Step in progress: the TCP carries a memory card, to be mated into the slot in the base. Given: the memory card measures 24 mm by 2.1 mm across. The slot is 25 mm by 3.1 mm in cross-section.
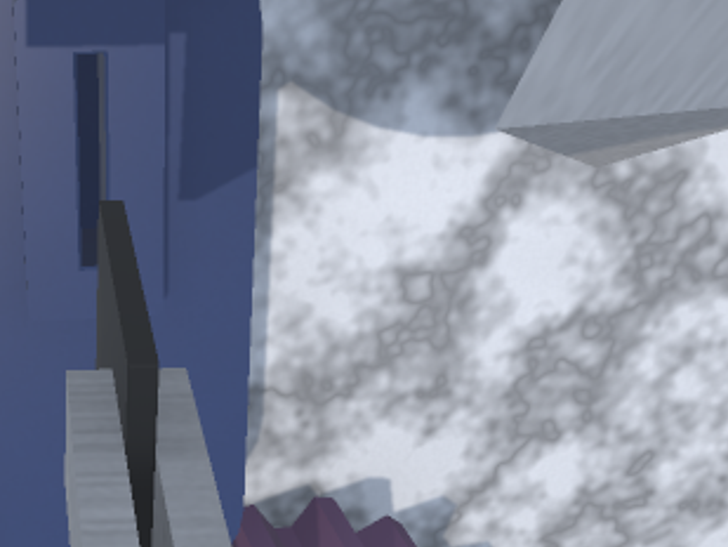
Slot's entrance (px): [92, 165]
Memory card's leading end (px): [108, 328]
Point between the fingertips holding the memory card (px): [123, 422]
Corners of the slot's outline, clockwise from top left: [76, 55], [104, 54], [107, 266], [81, 267]
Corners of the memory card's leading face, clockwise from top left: [98, 199], [123, 199], [116, 445], [94, 446]
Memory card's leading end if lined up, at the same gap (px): [120, 322]
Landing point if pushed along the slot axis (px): [83, 170]
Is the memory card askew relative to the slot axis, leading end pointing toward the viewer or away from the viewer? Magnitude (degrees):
0 deg
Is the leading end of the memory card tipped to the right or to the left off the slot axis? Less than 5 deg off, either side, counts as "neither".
neither
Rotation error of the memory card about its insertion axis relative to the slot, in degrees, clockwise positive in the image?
+2
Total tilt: 0 deg
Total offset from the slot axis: 1.3 mm
